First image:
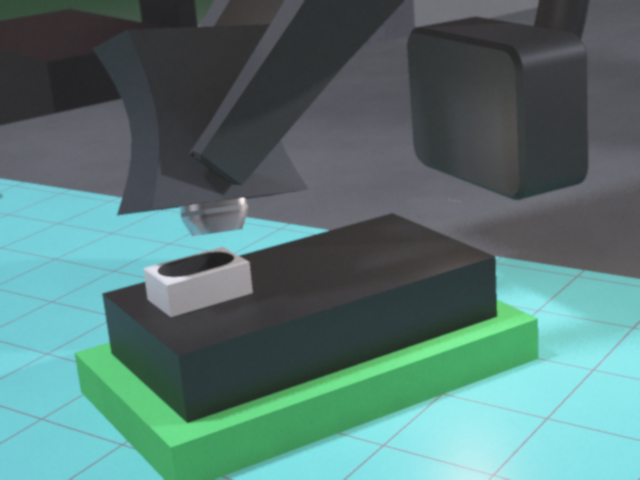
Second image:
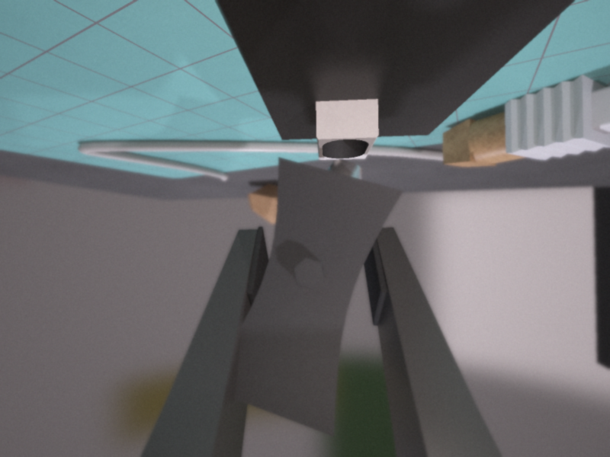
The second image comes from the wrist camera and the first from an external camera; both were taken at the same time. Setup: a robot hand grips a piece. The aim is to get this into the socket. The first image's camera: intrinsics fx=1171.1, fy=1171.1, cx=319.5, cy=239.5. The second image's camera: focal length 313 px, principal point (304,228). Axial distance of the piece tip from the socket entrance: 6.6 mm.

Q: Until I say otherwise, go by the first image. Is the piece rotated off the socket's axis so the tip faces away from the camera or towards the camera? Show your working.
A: If it were straight, the piece would be seen about 71° from end-on
It's seen about 90° from end-on
Its tail end leans 90 - 71 = 19° away from the camera, so its tip points towards the camera
Answer: Towards
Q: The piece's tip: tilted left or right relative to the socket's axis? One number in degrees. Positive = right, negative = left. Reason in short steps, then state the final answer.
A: Tip at (217,232)
30 mm back along its center line: (200,111)
If it were straight, that would be at (203,114)
The difference has a component of 2.7 px left
At about 4.16 px/mm, that's 2.7 / 4.16 = 0.6 mm
Its tail end leans asin(0.6 / 30) = 1° that way, so its tip points right
Answer: 1
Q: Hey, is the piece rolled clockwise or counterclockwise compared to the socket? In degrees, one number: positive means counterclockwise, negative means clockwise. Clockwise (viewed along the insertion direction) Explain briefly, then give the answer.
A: Across its tip, its midline runs from (193,236) to (240,229)
Matched to the socket, that would run from (193,236) to (241,229)
So it's rolled about 2° counterclockwise
Answer: 2
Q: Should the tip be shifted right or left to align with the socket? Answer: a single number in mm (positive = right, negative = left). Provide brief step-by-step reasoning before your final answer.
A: Tip at (217,232), socket at (196,264)
Gap along the axis ≈ 6.6 mm
Pushed straight in, it lands at (220,257)
Its miss has a component of 24.7 px right
Scale that way ≈ 4.08 px/mm
Offset = 24.7 / 4.08 = 6.1 mm
Answer: -6.1
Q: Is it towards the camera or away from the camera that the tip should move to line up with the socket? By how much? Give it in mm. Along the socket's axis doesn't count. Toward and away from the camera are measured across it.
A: 2.6 mm towards
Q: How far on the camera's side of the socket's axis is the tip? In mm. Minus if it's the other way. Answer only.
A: -2.6
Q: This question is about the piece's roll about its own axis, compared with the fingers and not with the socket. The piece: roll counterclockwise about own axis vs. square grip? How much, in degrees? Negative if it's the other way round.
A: 3
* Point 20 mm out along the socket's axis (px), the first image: (186,186)
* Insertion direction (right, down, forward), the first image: [0.08, 0.94, 0.34]
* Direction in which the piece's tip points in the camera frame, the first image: [0.14, 0.99, 0.03]
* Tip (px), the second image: (346,170)
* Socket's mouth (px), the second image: (344,150)
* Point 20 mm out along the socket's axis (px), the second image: (345,226)
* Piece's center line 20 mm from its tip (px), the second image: (322,249)
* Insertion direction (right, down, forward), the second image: [-0.01, -1.00, 0.01]
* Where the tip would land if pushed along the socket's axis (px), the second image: (346,143)
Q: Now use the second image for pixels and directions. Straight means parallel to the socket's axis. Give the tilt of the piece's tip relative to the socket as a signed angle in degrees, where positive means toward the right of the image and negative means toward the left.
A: +17°
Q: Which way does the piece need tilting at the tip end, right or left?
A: Left
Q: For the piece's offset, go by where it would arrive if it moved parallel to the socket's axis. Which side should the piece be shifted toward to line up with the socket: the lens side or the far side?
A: the far side
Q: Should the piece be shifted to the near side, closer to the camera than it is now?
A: No
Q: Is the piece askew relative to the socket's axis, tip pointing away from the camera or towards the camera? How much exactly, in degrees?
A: 8° away
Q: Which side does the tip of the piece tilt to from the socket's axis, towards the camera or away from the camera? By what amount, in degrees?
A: 8° away
